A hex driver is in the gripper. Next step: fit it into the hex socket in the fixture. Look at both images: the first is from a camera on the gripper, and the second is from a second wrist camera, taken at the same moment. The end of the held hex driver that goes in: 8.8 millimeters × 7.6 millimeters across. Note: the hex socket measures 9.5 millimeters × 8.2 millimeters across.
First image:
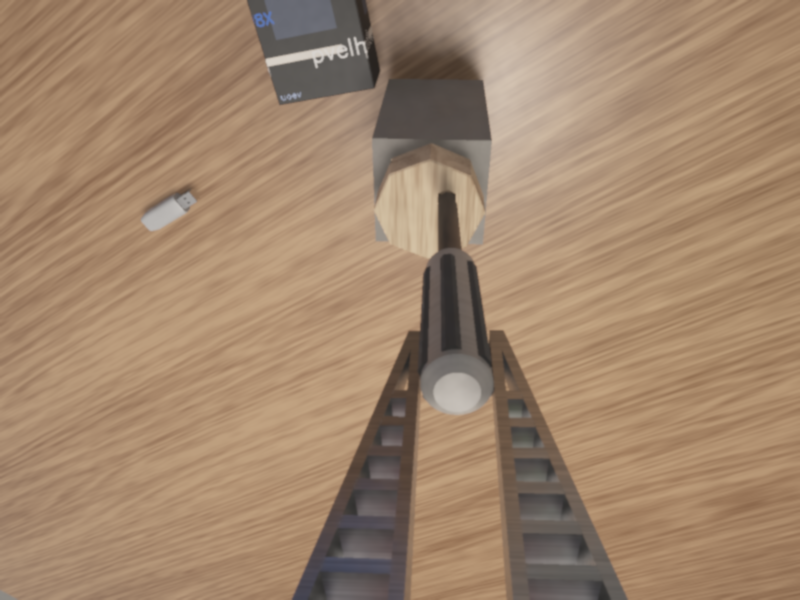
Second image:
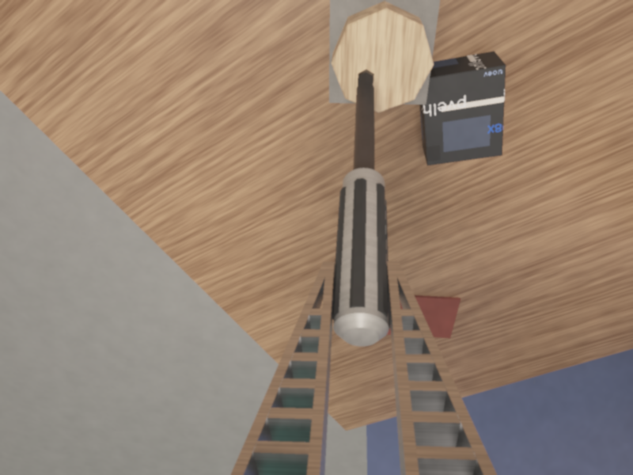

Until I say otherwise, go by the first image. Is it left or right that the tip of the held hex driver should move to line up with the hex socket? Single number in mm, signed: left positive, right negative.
0.2
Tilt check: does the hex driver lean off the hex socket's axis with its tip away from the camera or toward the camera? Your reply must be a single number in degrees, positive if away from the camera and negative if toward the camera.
11
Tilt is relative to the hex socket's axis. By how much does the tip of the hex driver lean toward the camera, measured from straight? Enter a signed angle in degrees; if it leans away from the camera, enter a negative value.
-11°
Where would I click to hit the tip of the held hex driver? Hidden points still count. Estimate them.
[447, 200]
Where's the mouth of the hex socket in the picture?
[446, 198]
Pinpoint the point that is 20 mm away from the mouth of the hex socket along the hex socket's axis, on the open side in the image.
[446, 220]
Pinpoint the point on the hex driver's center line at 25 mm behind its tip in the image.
[447, 217]
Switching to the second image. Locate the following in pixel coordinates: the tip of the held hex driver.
[365, 79]
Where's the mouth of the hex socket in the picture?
[365, 78]
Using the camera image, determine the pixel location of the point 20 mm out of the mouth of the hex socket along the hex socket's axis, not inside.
[366, 91]
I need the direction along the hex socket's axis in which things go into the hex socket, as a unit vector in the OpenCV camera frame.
[0.07, -0.60, 0.80]
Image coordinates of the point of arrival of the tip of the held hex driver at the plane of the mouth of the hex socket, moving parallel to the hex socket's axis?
[365, 78]
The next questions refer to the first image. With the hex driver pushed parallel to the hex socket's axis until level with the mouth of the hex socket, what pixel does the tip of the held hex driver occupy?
[447, 198]
